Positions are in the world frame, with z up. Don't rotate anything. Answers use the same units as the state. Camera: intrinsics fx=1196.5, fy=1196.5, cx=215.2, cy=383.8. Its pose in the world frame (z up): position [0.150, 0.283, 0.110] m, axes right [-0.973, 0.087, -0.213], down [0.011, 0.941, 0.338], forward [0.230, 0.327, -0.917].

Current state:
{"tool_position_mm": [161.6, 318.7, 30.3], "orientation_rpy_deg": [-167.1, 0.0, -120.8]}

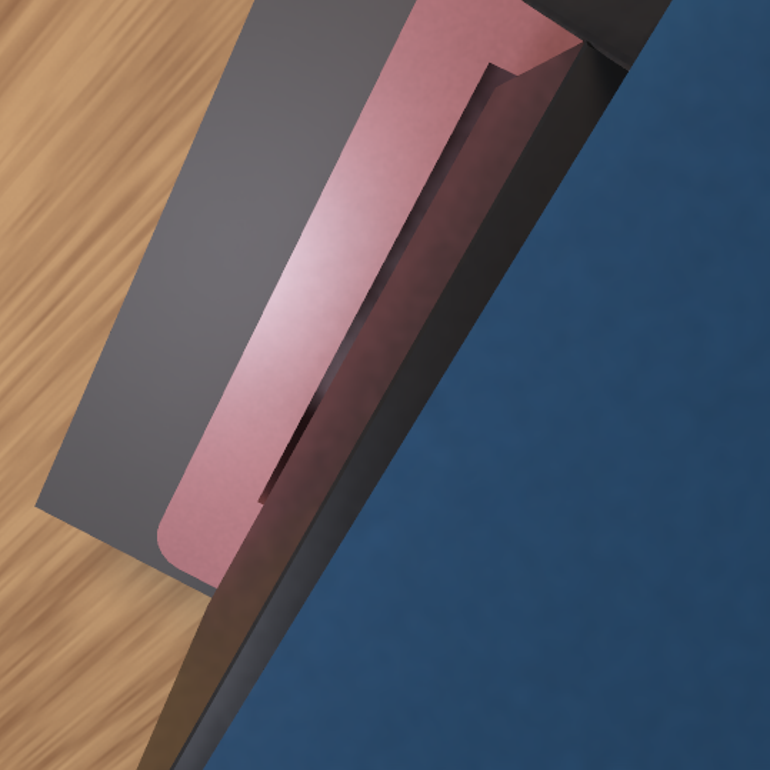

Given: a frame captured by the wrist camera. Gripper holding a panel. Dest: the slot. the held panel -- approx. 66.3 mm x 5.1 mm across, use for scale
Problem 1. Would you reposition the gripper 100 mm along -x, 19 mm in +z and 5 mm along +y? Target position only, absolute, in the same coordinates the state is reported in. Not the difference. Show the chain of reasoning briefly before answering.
Now at [161.6, 318.7, 30.3]
Move by [-100.0, 5.0, 19.0]
x: 161.6 - 100.0 = 61.6
y: 318.7 + 5.0 = 323.7
z: 30.3 + 19.0 = 49.3
Final answer: [61.6, 323.7, 49.3]
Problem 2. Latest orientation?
[-167.1, 0.0, -120.8]
